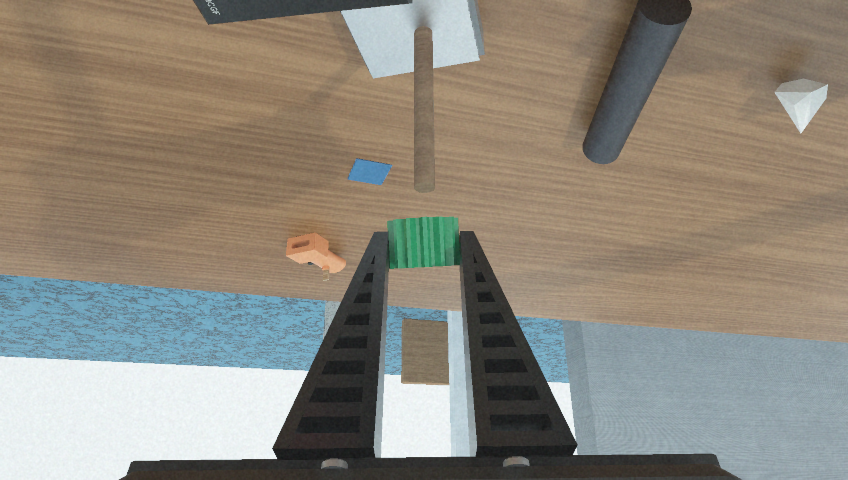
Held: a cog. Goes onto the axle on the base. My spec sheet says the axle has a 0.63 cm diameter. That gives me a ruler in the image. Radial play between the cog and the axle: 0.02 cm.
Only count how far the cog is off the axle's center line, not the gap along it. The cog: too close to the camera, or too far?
Too far
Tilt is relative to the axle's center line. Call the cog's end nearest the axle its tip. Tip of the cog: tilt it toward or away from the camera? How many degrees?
Away, 22°
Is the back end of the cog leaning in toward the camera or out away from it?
away
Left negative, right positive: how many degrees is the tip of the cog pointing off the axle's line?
-3°
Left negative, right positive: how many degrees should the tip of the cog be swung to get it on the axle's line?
3°
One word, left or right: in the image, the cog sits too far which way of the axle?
left
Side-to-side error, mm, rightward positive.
-0.7 mm
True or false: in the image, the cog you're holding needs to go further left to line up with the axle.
False
